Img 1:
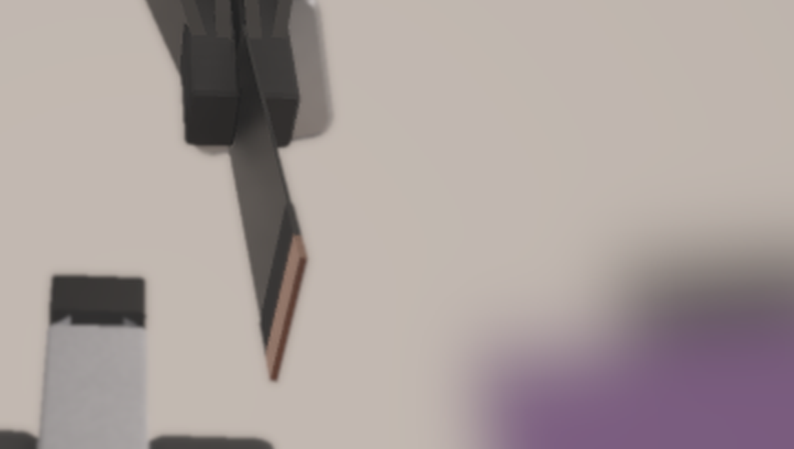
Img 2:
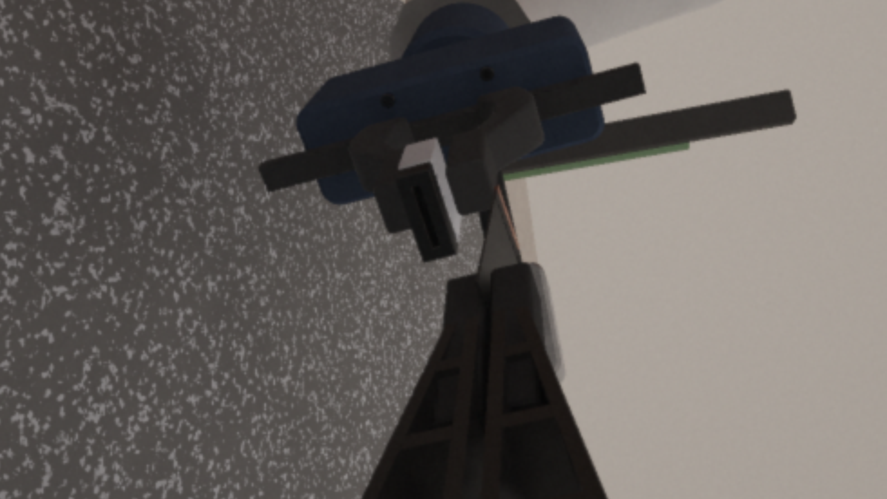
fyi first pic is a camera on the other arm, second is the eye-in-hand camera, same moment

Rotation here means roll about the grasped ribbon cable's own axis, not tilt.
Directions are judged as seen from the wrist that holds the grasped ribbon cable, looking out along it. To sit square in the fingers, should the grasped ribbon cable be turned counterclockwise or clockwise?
Clockwise
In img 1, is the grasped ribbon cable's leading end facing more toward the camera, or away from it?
Toward
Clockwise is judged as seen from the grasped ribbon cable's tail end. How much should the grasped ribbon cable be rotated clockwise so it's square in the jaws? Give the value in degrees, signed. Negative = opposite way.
4
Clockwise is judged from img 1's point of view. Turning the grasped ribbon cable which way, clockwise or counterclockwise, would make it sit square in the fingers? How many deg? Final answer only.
Counterclockwise, 4°
